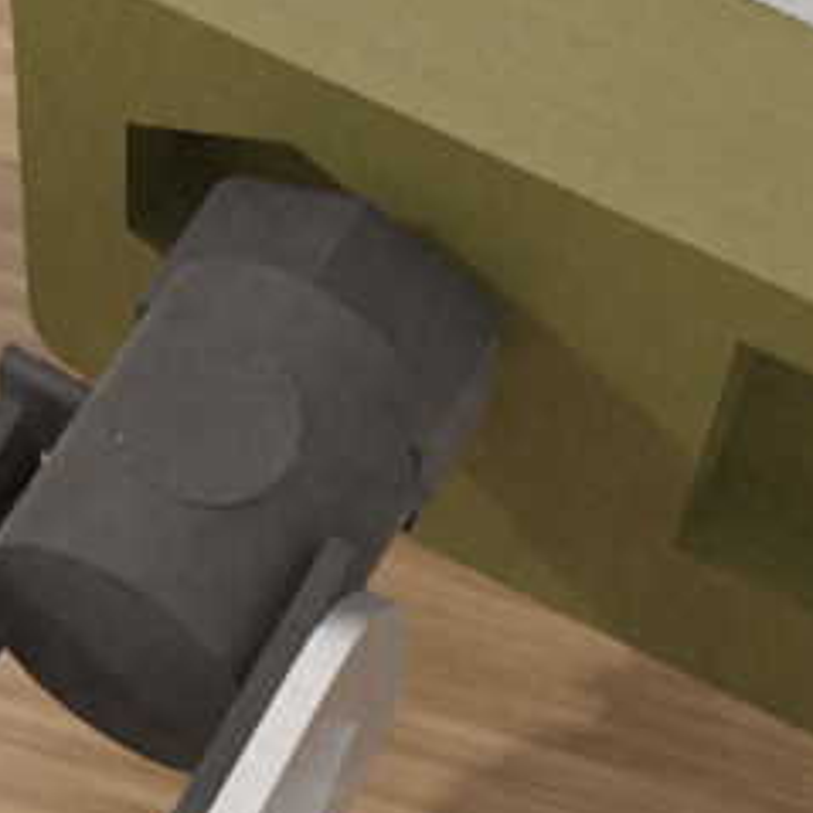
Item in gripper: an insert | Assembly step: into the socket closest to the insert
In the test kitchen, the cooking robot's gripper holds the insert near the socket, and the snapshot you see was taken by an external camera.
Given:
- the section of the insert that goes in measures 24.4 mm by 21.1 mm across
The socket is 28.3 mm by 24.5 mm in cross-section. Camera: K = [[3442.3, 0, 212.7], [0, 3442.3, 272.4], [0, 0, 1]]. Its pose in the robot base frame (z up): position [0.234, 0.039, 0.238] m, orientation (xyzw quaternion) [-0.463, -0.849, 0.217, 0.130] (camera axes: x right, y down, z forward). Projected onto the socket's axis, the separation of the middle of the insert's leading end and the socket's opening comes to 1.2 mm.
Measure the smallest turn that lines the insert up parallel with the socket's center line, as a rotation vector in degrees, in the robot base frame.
[0, -1, 2]
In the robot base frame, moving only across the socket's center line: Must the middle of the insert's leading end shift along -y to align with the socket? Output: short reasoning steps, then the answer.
Move right ≈ -5.7 mm, along [-0.07, 0.97, -0.21]
Move to the far side ≈ 4.0 mm, along [0.02, -0.21, -0.98]
y: -5.7 × 0.97 + 4.0 × -0.21 = -6.4 mm
Answer: Yes
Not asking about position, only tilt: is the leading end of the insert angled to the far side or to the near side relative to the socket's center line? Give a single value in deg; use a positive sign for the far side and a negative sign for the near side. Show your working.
Leading end at [361, 285]
30 mm back along its center line: [129, 645]
If it were straight, that would be at [146, 651]
The difference has a component of 4.6 px to the far side
At about 5.47 px/mm, that's 4.6 / 5.47 = 0.8 mm
Its back end leans asin(0.8 / 30) = 2° that way, so its leading end points to the near side
Answer: -2
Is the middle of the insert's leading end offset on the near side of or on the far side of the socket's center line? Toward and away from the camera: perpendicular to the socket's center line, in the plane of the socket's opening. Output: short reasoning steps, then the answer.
Leading end at [361, 285], socket at [283, 251]
Gap along the axis ≈ 1.2 mm
Pushed straight in, it lands at [370, 271]
Its miss has a component of 27.1 px to the near side
Scale that way ≈ 6.78 px/mm
Offset = 27.1 / 6.78 = 4.0 mm
Answer: Near side
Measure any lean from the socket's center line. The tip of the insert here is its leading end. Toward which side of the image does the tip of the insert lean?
Right
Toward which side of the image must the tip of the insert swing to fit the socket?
Left
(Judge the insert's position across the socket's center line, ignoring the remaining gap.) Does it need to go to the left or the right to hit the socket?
left
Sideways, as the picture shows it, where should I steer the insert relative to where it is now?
Further left
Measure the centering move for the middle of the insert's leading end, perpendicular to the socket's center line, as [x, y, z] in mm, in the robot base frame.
[0.5, -6.4, -2.7]
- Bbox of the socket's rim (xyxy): [125, 125, 451, 372]
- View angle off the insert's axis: 64 degrees
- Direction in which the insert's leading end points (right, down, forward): [0.51, -0.76, 0.41]
